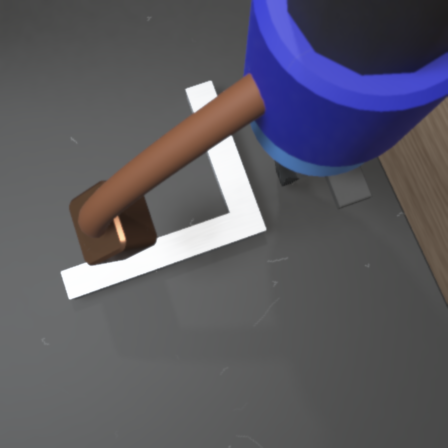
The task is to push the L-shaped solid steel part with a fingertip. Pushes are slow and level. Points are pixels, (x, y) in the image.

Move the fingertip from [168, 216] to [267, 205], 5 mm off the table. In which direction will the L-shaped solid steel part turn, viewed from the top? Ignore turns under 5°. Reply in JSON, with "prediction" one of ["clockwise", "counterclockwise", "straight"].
{"prediction": "straight"}
